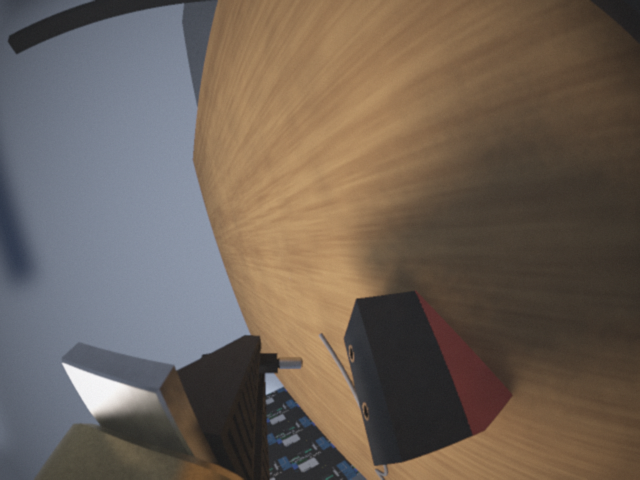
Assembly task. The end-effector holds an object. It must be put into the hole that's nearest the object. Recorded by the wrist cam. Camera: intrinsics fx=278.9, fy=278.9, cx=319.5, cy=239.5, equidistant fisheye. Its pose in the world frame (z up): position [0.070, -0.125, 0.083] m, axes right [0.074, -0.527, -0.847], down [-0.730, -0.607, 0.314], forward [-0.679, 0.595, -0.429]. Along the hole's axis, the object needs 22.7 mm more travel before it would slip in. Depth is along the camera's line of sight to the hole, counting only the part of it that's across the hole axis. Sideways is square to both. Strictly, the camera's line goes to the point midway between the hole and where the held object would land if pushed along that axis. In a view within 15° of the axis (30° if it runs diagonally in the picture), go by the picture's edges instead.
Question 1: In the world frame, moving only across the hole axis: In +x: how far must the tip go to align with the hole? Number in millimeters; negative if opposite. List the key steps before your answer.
Move down in the image ≈ -1.3 mm, along [-0.37, -0.86, 0.35]
Move away from the camera ≈ 0.0 mm, along [-0.93, 0.34, -0.14]
x: -1.3 × -0.37 + 0.0 × -0.93 = 0.5 mm
Answer: 0.5

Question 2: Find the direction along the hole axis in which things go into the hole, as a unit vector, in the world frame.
[0.00, -0.38, -0.92]

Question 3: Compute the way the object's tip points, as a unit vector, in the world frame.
[-0.05, -0.43, -0.90]

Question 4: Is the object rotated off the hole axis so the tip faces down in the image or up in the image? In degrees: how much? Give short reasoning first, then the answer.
Tip at (302, 362)
10 mm back along its center line: (279, 363)
If it were straight, that would be at (280, 364)
The difference has a component of 1.6 px up in the image
At about 2.2 px/mm, that's 1.6 / 2.2 = 0.7 mm
Its rear end leans asin(0.7 / 10) = 4° that way, so its tip points down in the image
Answer: down, 4 degrees

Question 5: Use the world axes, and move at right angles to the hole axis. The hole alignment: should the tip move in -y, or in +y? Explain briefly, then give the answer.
Move down in the image ≈ -1.3 mm, along [-0.37, -0.86, 0.35]
Move away from the camera ≈ 0.0 mm, along [-0.93, 0.34, -0.14]
y: -1.3 × -0.86 + 0.0 × 0.34 = 1.1 mm
Answer: +y

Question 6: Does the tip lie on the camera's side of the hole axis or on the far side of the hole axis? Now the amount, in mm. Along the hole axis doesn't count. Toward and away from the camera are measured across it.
0.0 mm

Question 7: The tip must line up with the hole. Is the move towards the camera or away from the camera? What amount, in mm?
0.0 mm

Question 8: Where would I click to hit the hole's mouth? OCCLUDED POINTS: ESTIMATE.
(351, 353)

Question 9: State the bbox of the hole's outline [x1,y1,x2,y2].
[349, 347, 353, 359]

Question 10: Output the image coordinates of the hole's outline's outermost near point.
(352, 353)

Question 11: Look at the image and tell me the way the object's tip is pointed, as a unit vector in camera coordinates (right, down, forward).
[0.99, 0.02, 0.16]

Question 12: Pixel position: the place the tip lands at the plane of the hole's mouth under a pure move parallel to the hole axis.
(351, 356)
